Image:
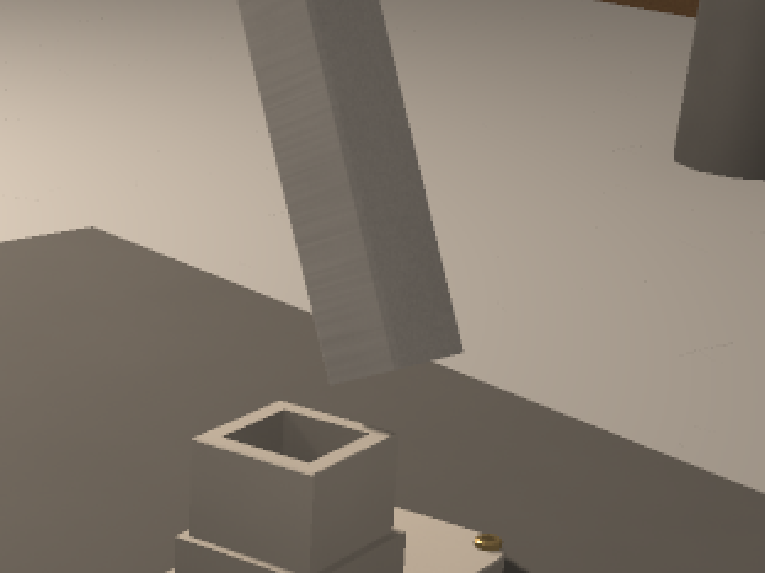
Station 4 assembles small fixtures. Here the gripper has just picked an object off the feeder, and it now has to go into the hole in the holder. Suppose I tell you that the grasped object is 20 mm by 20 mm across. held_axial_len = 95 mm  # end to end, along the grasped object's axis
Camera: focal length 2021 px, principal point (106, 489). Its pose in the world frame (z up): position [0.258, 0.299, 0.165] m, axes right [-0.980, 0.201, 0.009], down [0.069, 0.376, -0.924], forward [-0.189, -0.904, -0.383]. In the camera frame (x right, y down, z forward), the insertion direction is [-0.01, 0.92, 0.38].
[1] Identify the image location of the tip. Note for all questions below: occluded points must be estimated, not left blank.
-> (396, 368)
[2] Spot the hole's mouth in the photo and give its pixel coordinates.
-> (296, 435)
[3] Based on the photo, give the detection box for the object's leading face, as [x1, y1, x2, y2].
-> [326, 351, 466, 386]
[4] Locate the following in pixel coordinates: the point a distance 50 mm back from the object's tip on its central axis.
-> (337, 122)
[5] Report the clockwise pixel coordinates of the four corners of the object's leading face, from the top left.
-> (326, 386), (393, 368), (466, 351), (399, 369)
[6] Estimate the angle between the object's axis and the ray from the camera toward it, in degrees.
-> 89.3 deg
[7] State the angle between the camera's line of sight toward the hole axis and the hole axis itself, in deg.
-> 69.2 deg
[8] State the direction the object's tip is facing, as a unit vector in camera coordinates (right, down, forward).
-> [0.24, 0.97, 0.04]
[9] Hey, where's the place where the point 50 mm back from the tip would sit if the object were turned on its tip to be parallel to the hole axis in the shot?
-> (413, 118)
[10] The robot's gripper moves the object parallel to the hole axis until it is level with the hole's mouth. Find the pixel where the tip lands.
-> (393, 418)
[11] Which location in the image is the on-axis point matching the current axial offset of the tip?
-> (298, 385)
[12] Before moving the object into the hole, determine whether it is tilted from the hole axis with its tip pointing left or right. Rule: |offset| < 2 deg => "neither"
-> right
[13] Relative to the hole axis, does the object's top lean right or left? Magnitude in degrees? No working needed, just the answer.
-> left, 16.8 deg
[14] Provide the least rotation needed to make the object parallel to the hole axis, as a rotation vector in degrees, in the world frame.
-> [-23, -10, 0]
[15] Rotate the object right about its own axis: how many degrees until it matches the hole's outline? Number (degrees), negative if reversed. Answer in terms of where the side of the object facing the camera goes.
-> 8.4
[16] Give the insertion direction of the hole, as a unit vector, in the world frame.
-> [0.00, 0.00, -1.00]
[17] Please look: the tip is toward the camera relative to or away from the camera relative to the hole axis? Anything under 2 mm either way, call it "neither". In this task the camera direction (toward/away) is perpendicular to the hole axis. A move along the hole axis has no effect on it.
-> away
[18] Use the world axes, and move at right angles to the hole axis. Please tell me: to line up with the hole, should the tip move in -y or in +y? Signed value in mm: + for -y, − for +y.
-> -5.9
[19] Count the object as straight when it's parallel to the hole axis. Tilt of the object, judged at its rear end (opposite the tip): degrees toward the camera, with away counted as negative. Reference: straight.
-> -18.5°
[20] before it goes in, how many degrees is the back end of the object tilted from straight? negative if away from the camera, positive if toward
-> -18.5°
